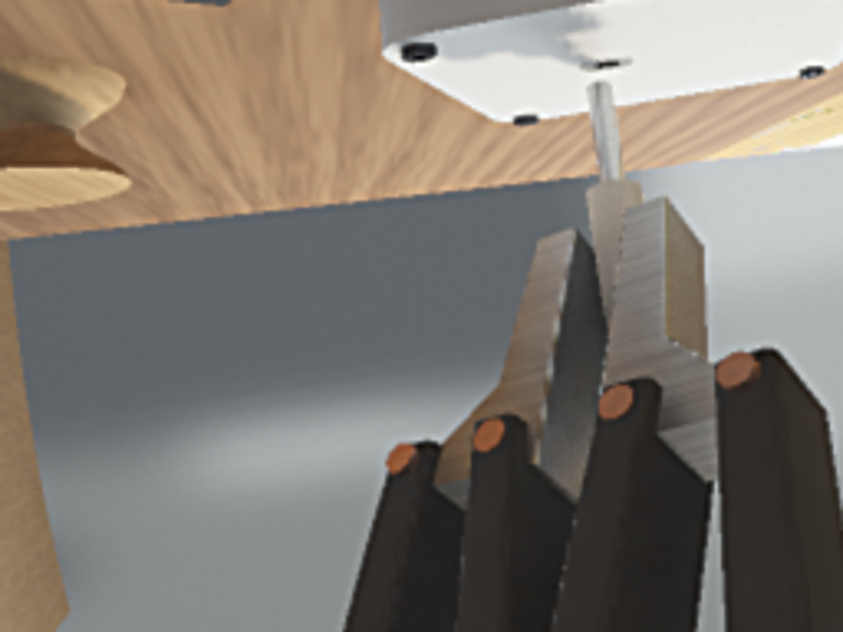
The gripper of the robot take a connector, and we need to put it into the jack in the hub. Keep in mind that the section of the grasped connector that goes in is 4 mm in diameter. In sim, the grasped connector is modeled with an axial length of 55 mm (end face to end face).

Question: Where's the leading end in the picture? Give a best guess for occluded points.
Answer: (599, 84)
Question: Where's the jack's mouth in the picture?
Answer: (606, 64)
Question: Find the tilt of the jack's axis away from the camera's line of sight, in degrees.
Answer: 77
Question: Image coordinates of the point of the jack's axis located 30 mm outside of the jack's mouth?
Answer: (635, 256)
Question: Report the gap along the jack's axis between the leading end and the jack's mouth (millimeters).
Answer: 2.9
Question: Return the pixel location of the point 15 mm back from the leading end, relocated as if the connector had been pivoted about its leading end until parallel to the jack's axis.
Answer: (612, 180)
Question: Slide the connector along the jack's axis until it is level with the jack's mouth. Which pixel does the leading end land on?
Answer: (596, 66)
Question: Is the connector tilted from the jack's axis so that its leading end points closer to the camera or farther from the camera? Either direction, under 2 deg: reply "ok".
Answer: farther
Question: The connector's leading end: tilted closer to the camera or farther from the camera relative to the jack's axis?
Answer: farther
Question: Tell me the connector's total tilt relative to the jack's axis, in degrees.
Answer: 17
